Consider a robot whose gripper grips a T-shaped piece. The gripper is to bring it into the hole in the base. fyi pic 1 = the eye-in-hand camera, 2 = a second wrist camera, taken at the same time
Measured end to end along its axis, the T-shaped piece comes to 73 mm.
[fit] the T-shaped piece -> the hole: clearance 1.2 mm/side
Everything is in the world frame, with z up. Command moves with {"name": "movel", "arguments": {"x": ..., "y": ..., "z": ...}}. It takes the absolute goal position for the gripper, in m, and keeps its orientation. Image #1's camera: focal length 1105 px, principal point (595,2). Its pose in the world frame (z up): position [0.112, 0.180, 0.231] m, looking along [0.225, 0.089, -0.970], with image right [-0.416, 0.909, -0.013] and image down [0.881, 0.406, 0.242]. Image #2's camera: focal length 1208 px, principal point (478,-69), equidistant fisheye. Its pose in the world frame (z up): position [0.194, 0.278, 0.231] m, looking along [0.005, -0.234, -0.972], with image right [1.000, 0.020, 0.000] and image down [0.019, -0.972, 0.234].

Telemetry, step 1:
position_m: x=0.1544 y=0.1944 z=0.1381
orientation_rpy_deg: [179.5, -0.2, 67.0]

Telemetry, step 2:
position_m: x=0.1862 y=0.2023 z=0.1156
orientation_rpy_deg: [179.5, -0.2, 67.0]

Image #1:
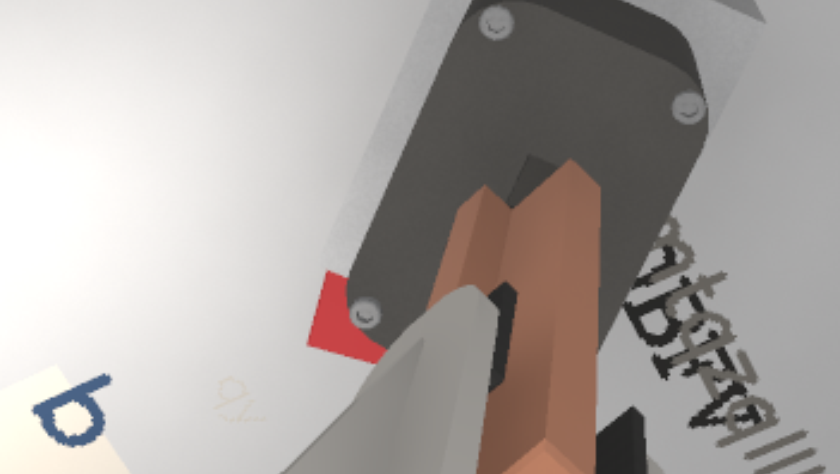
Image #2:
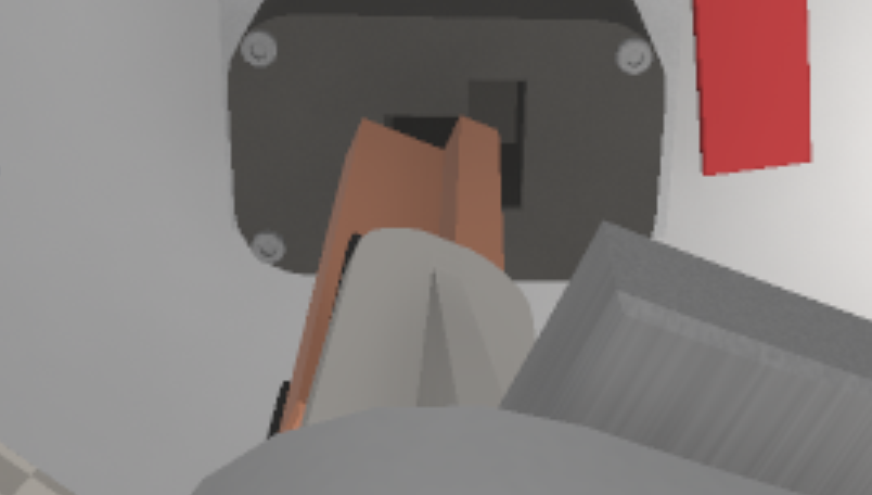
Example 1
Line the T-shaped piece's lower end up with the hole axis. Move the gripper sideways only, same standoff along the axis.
{"name": "movel", "arguments": {"x": 0.1920, "y": 0.2019, "z": 0.1156}}
